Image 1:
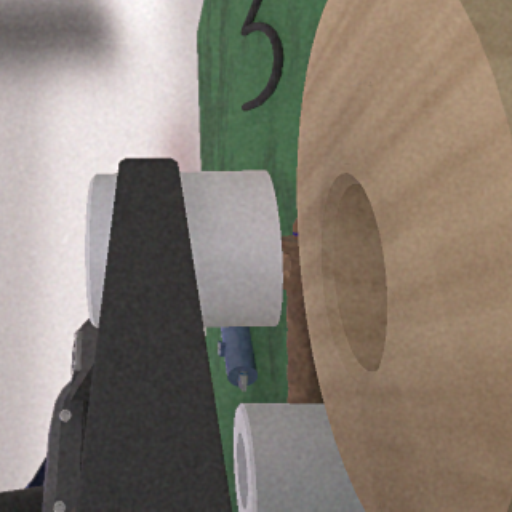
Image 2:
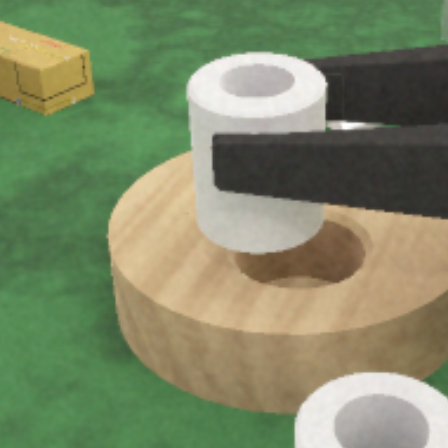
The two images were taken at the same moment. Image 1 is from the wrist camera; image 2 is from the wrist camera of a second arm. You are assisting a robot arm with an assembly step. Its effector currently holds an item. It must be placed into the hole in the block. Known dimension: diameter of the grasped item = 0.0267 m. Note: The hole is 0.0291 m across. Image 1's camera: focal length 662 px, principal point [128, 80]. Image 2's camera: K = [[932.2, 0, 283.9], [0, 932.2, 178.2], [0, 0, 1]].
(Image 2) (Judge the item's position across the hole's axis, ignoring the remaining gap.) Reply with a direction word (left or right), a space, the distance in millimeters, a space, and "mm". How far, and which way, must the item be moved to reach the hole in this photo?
right 8.2 mm
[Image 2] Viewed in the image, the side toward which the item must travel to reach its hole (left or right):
Right
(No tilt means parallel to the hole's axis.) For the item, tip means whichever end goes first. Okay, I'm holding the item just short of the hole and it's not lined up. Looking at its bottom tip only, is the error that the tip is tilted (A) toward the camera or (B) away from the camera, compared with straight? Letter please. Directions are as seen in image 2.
B
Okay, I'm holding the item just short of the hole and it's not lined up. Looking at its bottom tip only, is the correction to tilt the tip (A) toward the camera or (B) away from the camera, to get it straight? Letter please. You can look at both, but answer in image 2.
A
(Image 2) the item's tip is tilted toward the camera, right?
no
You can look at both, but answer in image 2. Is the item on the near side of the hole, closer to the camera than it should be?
Yes
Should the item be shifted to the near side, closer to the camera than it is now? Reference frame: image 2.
No
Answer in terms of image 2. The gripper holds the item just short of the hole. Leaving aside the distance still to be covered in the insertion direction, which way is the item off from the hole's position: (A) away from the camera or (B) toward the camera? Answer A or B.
B
